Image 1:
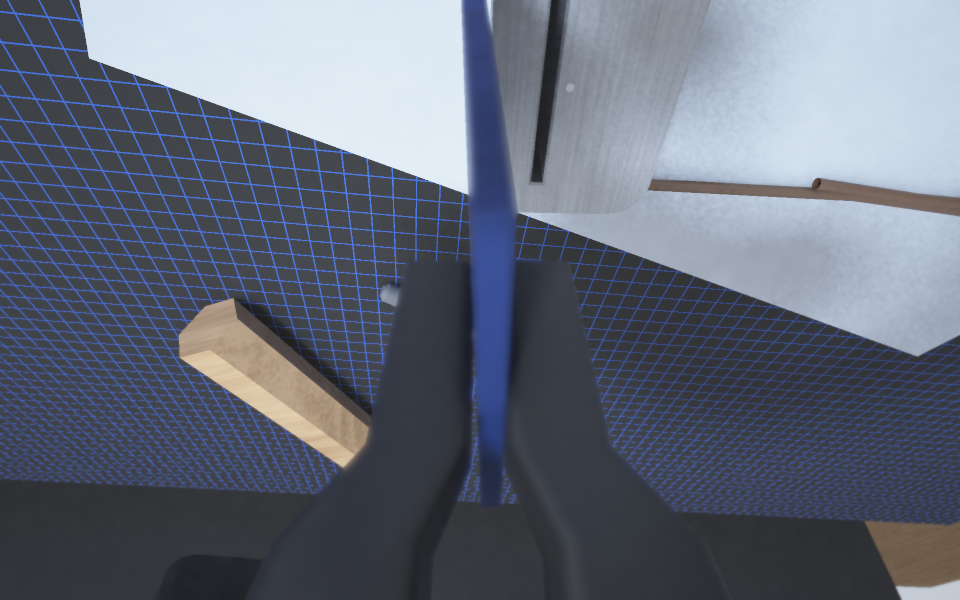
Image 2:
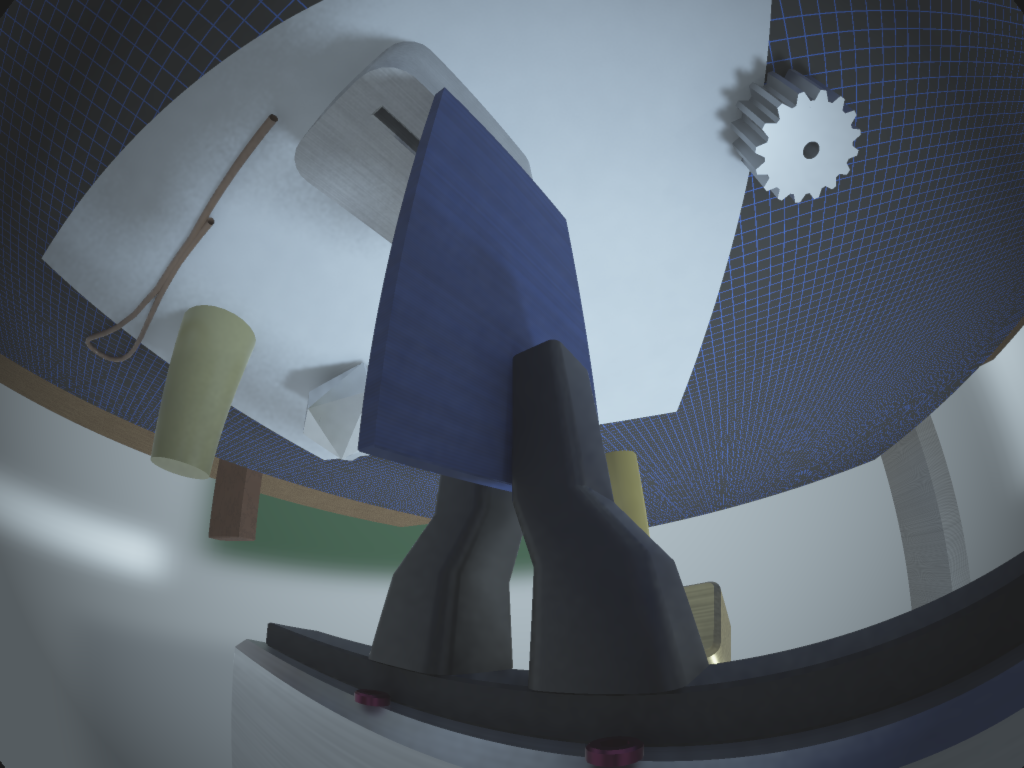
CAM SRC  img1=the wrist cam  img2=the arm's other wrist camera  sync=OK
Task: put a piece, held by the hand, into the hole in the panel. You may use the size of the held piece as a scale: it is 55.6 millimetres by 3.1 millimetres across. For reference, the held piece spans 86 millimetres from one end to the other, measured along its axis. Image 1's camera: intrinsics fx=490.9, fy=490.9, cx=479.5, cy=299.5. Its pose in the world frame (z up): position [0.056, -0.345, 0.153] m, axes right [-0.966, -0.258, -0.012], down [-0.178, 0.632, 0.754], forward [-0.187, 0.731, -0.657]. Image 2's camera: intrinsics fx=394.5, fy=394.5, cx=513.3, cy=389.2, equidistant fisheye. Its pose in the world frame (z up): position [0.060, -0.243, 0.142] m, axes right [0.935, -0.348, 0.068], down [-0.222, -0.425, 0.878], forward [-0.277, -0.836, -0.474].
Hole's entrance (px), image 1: (548, 86)
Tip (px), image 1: (470, 73)
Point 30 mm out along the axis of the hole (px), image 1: (560, 156)
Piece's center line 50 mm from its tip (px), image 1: (479, 212)
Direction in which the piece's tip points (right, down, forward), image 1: [-0.04, -0.74, 0.67]
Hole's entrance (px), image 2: (445, 173)
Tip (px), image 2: (509, 160)
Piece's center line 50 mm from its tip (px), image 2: (516, 299)
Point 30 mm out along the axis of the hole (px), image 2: (438, 235)
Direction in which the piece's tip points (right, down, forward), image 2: [-0.04, -0.90, 0.44]
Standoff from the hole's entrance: 5.7 mm
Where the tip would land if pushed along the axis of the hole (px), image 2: (507, 151)
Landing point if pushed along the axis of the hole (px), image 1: (471, 62)
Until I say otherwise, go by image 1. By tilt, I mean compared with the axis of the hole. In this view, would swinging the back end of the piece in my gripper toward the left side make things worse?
No
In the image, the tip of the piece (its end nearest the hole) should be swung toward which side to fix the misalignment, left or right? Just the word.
right
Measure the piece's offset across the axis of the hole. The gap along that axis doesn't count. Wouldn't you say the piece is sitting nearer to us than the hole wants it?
Yes
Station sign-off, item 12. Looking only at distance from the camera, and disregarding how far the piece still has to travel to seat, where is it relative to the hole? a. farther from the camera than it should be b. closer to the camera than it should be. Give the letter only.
b
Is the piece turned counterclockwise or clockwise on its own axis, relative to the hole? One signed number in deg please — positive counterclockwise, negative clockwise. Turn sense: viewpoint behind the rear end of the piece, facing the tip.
1.6
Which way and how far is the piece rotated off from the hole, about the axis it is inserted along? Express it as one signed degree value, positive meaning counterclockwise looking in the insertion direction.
+1.6°
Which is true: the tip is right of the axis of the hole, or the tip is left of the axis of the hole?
Left
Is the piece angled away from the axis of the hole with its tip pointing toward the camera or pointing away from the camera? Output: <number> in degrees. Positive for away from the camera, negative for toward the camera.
0.6
